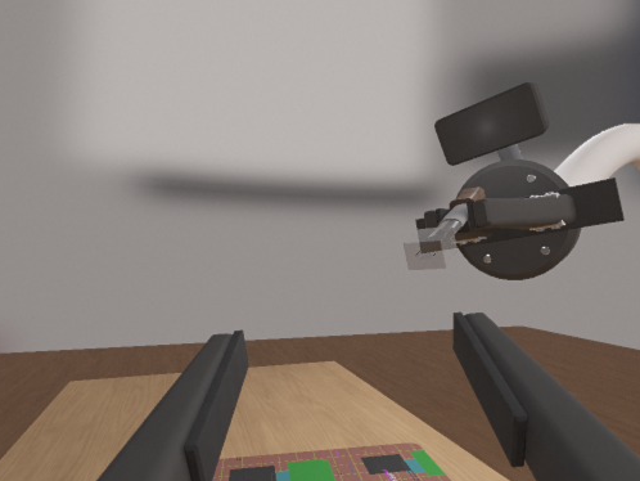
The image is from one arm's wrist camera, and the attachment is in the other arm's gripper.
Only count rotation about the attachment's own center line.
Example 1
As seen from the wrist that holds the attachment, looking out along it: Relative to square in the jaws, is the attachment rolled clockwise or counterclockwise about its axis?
Counterclockwise
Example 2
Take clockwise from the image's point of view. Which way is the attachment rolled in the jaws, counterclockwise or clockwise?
Clockwise
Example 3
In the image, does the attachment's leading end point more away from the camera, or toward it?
Toward
